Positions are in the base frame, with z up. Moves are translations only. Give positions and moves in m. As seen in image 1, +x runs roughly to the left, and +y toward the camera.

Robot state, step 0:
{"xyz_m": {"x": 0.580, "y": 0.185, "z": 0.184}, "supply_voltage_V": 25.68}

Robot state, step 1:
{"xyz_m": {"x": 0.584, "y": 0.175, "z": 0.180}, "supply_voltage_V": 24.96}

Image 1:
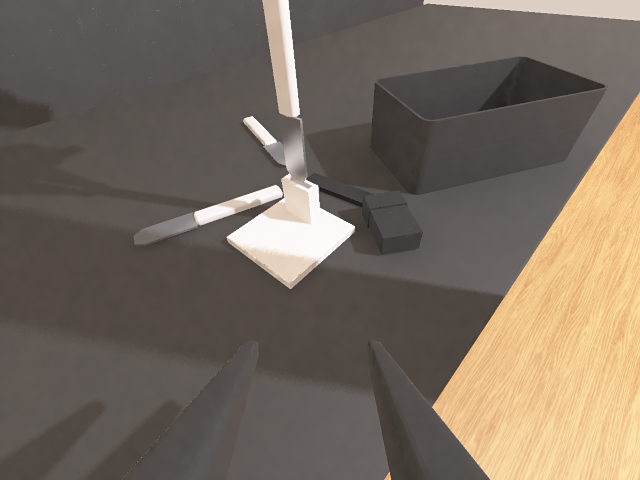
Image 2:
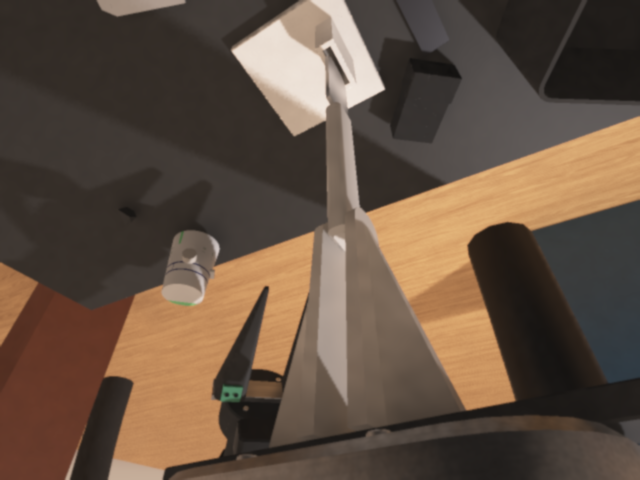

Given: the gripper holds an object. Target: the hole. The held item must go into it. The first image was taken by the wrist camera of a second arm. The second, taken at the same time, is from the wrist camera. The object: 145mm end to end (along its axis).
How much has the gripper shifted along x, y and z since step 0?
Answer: {"x": 0.004, "y": -0.010, "z": -0.004}
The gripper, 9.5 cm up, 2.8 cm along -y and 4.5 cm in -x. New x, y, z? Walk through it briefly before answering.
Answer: Now at {"x": 0.584, "y": 0.175, "z": 0.180}
Move by {"x": -0.045, "y": -0.028, "z": 0.095}
x: 0.584 - 0.045 = 0.539
y: 0.175 - 0.028 = 0.147
z: 0.180 + 0.095 = 0.275
Final answer: {"x": 0.539, "y": 0.147, "z": 0.275}
